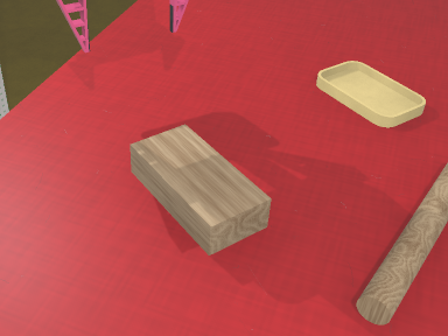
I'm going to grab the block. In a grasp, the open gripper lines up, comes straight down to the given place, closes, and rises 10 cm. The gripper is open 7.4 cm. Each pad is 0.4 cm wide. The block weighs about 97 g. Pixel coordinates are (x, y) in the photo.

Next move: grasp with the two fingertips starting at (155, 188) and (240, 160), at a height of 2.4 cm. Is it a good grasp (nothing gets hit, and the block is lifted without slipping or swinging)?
Yes
